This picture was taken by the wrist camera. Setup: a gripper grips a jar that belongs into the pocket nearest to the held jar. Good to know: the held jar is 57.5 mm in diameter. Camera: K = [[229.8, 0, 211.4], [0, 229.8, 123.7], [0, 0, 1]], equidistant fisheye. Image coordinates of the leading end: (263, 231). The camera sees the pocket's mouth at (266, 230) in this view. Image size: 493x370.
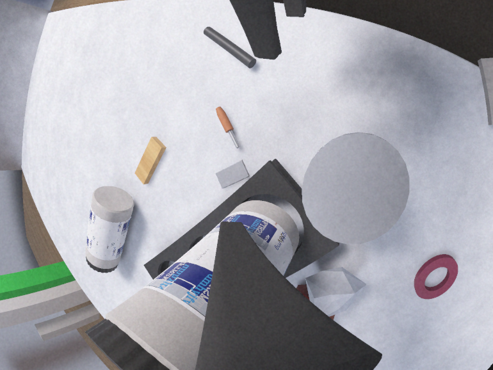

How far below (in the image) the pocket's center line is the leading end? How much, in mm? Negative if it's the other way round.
-2
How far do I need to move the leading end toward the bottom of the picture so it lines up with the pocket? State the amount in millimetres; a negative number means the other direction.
2
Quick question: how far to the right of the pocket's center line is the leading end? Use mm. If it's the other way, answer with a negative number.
0
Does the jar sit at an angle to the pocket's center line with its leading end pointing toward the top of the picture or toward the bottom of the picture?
up
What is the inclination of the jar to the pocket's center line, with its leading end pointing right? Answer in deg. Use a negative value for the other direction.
1
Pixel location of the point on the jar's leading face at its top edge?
(262, 201)
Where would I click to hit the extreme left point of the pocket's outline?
(232, 224)
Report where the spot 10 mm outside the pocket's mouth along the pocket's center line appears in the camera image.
(261, 235)
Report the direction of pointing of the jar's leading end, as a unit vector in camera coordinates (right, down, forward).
[0.55, -0.18, 0.82]
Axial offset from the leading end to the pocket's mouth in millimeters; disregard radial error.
7 mm
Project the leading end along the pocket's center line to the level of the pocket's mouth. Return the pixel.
(266, 228)
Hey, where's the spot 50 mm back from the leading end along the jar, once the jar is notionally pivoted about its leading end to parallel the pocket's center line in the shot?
(232, 261)
